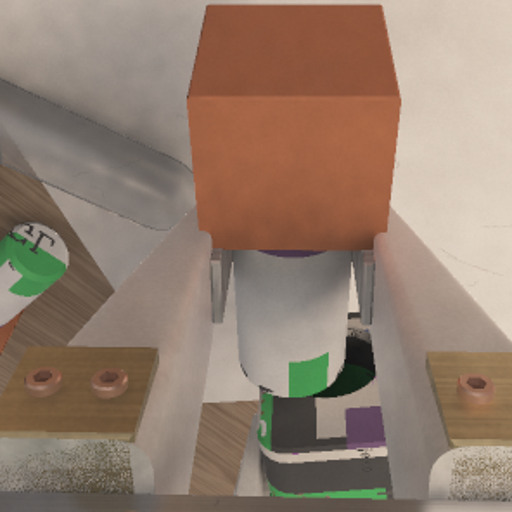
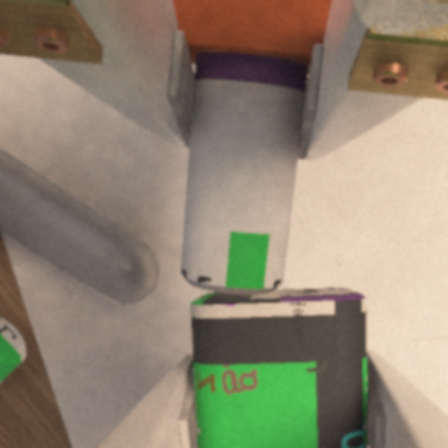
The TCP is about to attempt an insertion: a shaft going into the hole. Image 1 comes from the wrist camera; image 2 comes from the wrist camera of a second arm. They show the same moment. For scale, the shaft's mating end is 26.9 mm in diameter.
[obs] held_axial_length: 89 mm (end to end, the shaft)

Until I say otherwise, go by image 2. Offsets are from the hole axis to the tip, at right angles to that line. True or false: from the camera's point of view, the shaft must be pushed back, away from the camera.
True
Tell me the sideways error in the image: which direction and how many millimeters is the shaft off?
Left, 9.6 mm
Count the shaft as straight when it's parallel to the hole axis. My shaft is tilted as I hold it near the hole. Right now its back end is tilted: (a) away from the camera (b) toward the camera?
b
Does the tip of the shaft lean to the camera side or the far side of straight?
It leans to the far side, by 9°.
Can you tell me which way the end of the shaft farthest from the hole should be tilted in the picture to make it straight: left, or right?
Left
